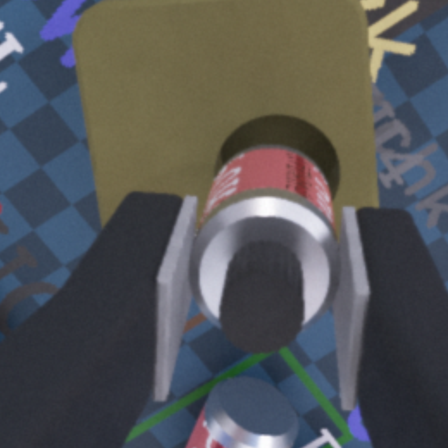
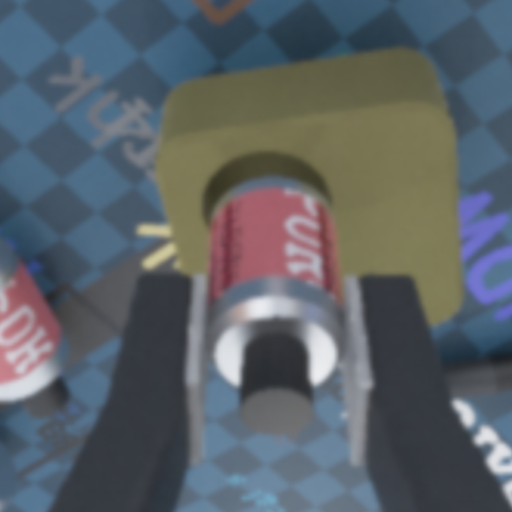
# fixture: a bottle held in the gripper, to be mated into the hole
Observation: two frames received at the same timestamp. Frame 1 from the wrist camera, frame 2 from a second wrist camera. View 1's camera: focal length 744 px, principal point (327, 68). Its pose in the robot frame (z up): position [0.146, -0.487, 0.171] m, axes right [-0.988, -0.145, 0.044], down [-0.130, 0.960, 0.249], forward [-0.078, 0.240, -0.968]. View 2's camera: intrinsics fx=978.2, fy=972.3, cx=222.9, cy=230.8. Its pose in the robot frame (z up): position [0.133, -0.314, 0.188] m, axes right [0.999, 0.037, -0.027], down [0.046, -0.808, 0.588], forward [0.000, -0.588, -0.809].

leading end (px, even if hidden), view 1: (270, 199)
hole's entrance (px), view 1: (277, 174)
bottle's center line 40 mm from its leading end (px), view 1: (263, 289)
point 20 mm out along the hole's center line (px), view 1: (275, 216)
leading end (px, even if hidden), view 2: (272, 219)
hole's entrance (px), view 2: (266, 206)
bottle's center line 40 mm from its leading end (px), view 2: (275, 376)
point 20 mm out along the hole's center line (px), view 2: (267, 267)
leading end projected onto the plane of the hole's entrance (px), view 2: (271, 197)
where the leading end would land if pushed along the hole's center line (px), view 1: (271, 184)
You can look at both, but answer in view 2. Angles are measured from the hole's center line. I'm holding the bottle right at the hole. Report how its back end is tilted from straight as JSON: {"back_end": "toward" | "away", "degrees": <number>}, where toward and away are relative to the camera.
{"back_end": "away", "degrees": 5.2}
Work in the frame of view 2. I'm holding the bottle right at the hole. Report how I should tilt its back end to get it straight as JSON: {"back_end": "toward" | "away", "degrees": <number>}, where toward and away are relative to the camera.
{"back_end": "toward", "degrees": 5.2}
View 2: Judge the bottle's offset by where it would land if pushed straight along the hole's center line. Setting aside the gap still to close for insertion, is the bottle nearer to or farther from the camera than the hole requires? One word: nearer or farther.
nearer
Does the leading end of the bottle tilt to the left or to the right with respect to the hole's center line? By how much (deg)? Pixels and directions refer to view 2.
0.0 deg
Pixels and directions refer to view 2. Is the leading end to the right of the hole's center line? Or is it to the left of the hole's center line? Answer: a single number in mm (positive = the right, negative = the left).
1
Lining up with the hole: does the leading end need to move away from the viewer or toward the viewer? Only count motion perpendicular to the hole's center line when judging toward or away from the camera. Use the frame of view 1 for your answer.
toward
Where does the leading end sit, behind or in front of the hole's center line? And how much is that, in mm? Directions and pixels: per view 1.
behind, 2 mm
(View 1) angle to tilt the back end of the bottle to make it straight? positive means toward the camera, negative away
-5.2°
